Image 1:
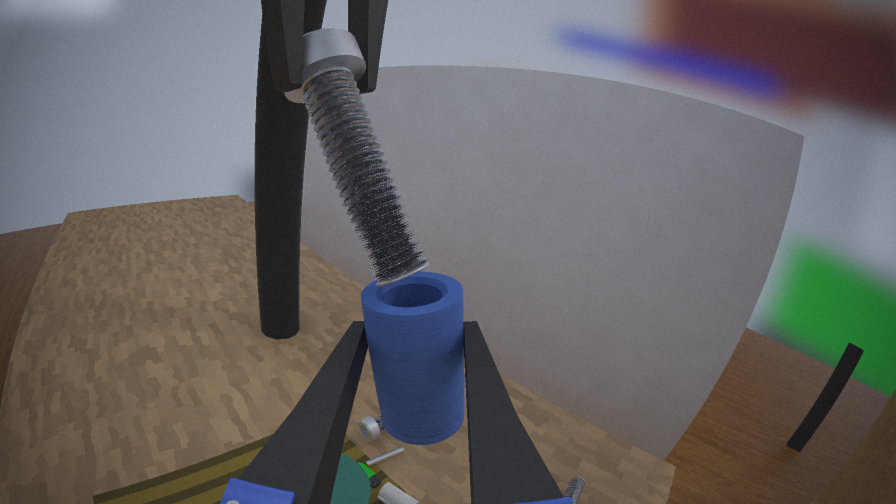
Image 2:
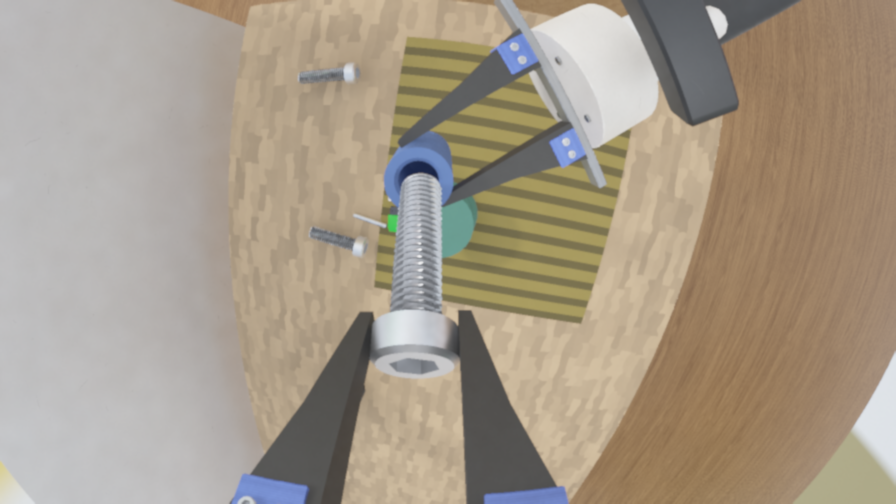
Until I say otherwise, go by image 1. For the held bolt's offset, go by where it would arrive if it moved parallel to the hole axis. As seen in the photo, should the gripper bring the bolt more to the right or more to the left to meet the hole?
It should bring it more to the right.
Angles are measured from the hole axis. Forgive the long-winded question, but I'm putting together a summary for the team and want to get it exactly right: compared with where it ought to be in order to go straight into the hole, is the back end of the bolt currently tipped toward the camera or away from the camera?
Away
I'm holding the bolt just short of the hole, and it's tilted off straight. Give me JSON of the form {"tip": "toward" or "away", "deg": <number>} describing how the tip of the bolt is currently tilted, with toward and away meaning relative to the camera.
{"tip": "toward", "deg": 15}
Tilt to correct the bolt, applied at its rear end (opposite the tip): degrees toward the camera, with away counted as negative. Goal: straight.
15°
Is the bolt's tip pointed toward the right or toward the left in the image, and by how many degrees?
Toward the right, 19°
